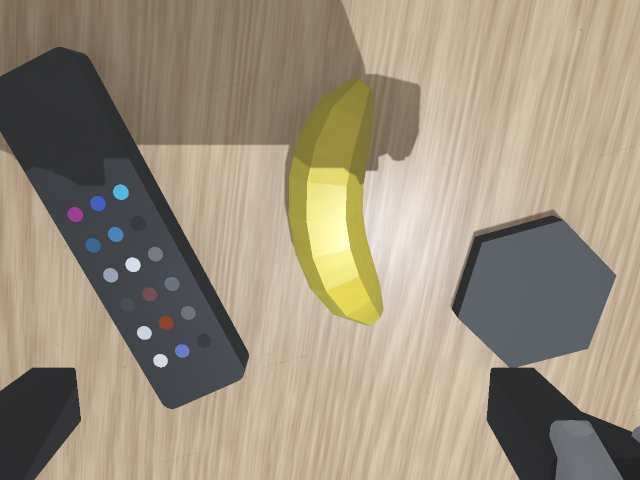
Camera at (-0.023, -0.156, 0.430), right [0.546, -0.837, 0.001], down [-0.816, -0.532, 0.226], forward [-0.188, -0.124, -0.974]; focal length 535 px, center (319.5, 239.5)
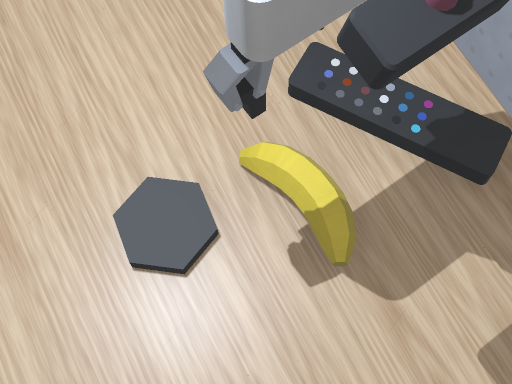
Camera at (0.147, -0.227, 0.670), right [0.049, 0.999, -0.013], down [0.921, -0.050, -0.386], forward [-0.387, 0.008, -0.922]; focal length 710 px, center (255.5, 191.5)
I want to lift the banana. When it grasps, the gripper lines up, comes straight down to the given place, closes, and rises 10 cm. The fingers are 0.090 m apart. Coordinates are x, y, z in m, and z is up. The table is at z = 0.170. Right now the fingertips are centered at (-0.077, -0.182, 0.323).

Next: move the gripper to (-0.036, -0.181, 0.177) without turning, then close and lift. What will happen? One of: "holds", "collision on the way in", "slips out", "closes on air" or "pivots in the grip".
holds

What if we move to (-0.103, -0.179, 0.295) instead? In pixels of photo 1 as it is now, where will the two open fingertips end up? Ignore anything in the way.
(68, 408) and (391, 408)

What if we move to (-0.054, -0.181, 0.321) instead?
(129, 303) and (549, 303)

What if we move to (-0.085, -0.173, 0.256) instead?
(130, 298) and (394, 298)
